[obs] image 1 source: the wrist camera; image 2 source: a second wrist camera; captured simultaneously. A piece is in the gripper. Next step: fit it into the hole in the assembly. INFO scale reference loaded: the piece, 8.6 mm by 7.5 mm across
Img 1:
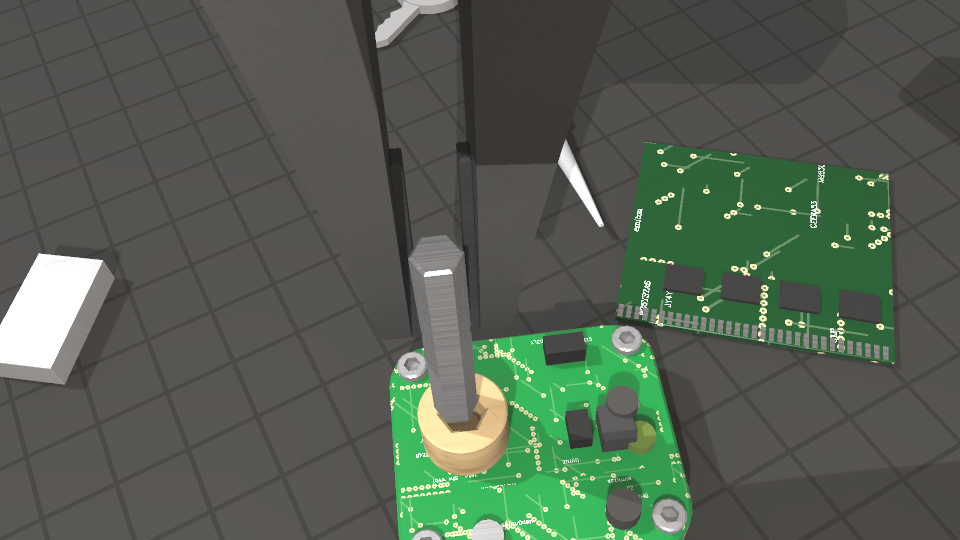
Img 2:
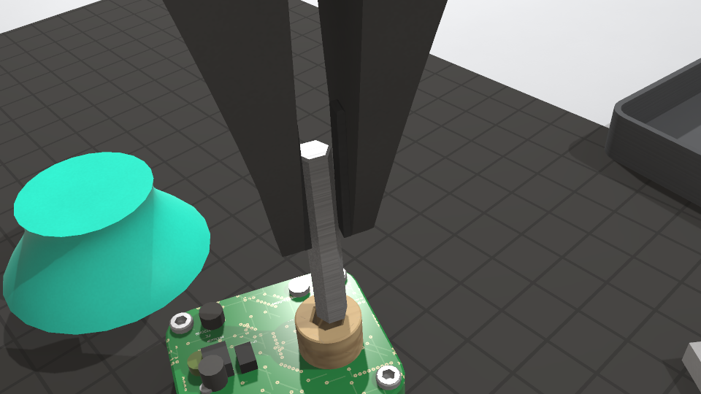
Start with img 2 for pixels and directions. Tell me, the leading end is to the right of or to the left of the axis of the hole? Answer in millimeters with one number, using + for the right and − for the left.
1.2
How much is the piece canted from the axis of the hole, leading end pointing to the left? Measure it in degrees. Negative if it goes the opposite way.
-1
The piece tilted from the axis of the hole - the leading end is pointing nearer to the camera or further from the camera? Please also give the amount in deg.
1° nearer
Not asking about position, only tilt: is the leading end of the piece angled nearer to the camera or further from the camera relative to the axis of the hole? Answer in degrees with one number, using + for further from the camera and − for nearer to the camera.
-1
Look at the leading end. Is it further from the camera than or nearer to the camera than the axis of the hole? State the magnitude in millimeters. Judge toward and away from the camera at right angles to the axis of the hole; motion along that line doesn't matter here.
0.2 mm nearer
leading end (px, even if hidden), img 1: (456, 406)
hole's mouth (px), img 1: (462, 410)
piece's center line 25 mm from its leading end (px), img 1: (447, 343)
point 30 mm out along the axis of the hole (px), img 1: (451, 332)
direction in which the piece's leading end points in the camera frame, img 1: [0.04, 0.56, 0.83]
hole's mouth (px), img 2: (328, 315)
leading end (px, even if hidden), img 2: (332, 312)
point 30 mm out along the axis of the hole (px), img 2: (319, 233)
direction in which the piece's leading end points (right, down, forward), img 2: [0.07, 0.78, 0.62]
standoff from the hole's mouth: 1.2 mm
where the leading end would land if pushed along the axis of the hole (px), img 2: (332, 315)
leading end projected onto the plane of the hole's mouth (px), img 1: (456, 408)
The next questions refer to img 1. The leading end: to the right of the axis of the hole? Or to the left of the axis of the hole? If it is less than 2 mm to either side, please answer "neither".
neither
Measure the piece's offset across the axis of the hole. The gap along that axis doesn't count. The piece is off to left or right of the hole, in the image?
Left
